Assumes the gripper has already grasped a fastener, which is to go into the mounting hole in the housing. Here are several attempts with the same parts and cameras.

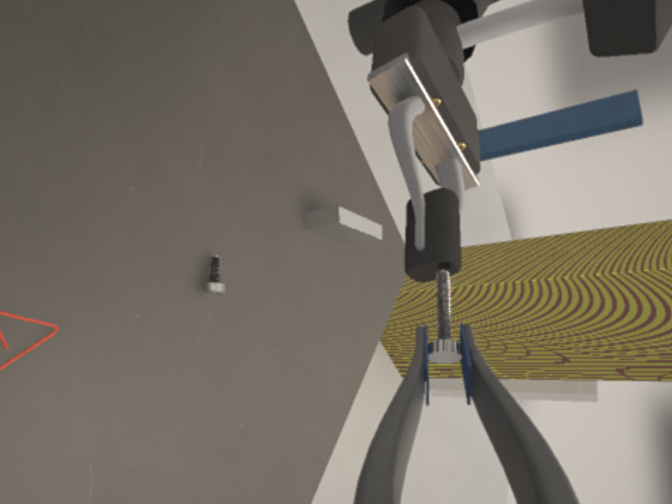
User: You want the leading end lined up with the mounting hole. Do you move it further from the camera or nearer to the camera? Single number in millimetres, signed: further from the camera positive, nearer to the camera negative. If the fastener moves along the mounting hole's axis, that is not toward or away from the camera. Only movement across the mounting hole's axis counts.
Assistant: +2.8

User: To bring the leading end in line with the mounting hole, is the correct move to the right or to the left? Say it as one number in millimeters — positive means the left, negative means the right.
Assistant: -0.6

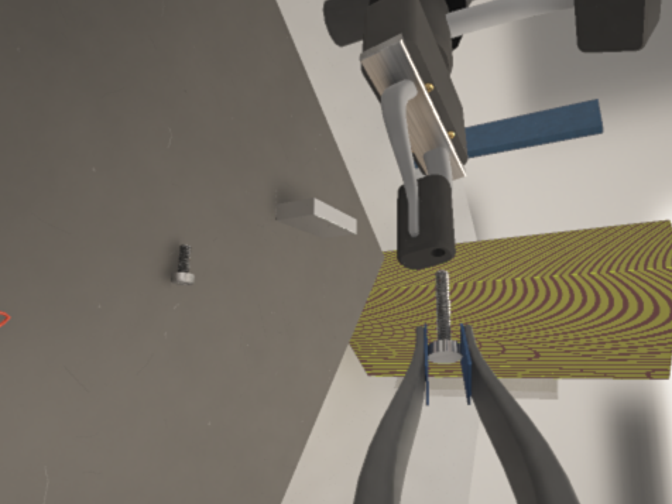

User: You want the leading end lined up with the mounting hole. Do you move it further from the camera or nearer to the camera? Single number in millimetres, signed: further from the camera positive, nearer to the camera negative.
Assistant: -3.4

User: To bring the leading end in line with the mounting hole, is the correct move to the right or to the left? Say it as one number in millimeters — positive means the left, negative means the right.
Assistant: +1.1

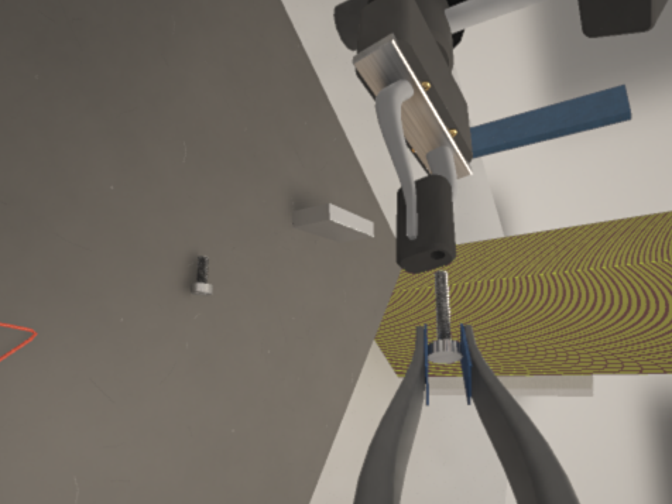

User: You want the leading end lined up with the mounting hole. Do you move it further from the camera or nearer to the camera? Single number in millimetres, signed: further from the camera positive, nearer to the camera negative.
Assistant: -7.7

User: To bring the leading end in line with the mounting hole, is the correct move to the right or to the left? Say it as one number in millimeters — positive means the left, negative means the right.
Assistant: +1.1

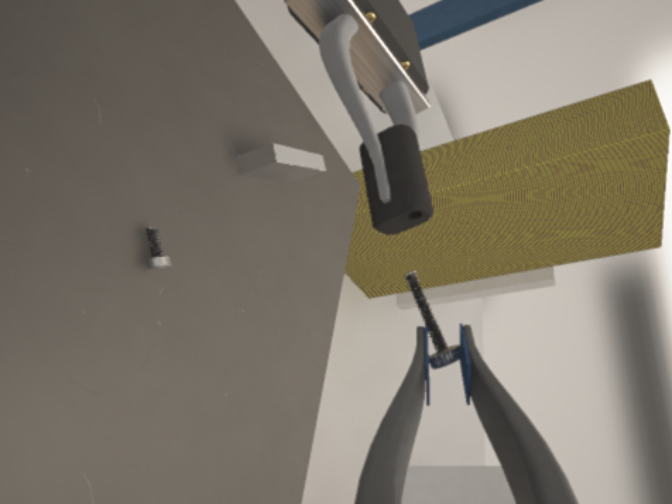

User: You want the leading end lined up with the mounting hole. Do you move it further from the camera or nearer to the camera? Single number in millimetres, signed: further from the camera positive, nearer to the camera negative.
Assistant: -2.5

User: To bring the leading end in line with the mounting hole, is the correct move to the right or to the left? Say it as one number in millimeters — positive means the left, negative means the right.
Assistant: -7.3

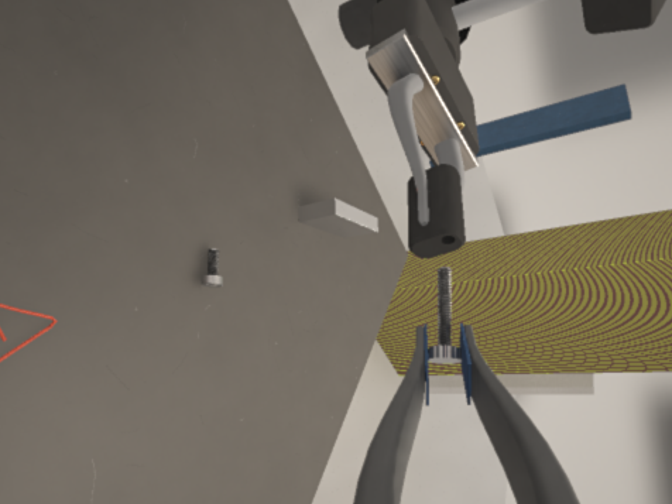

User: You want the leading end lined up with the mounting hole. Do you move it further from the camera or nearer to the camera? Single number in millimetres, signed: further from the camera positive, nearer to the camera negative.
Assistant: +3.3

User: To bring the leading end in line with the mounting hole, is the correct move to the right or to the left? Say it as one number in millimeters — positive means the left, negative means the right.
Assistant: -2.4

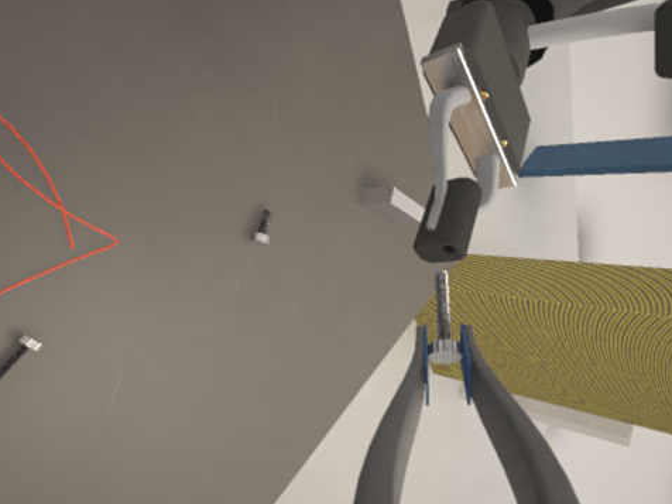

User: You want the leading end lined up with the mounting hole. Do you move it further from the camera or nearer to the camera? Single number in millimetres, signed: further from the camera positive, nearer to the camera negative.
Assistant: +6.8

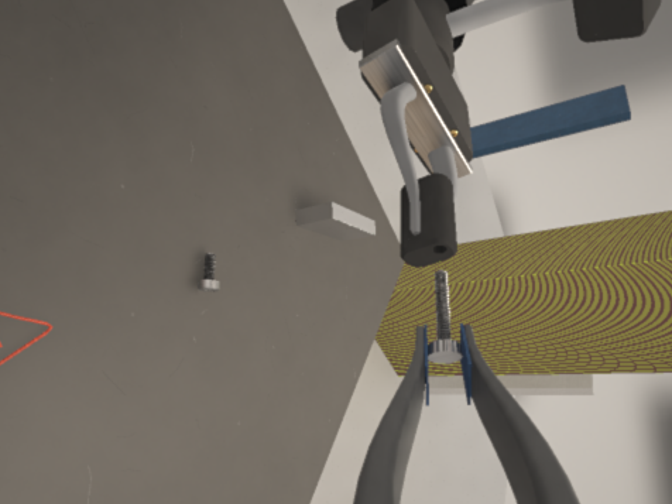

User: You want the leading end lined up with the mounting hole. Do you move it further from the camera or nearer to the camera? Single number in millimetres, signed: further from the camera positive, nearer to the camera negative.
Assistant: 0.0

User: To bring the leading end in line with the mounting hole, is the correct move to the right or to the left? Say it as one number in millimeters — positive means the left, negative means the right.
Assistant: 0.0
